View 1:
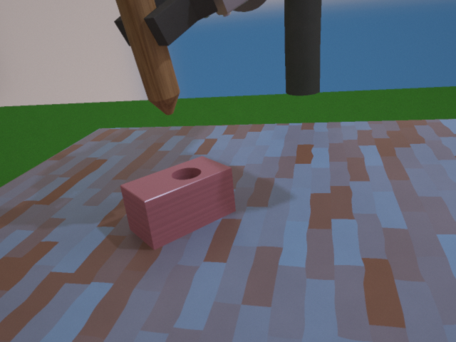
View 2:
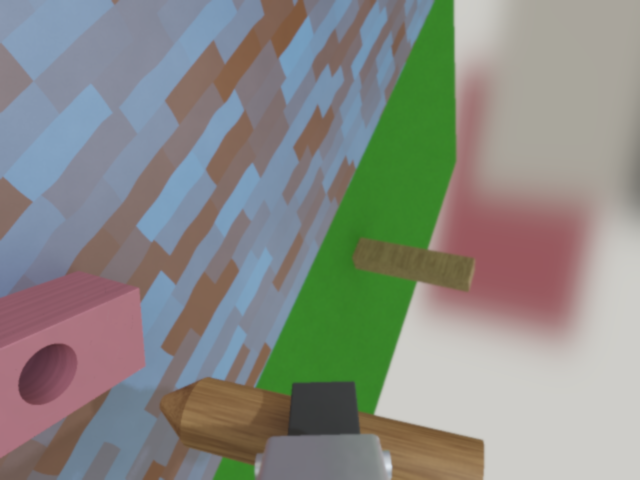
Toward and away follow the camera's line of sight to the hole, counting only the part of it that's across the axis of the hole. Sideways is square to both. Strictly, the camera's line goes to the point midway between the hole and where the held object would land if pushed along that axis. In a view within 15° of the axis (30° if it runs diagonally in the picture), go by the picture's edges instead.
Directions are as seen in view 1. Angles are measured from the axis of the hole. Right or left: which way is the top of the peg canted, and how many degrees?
Left, 7.8 degrees
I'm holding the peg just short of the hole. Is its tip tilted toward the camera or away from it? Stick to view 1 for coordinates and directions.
Away from the camera.
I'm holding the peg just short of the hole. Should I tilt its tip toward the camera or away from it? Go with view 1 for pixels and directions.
Toward the camera.
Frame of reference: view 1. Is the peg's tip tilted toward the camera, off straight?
No.
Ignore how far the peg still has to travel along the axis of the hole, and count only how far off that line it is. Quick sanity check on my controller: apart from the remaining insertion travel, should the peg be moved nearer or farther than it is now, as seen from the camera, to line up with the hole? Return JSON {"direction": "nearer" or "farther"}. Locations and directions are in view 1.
{"direction": "farther"}
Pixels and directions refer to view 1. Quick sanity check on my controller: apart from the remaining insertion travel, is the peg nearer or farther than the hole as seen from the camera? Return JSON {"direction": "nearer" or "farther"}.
{"direction": "nearer"}
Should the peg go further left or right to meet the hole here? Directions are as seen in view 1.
right
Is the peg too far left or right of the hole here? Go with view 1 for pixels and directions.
left
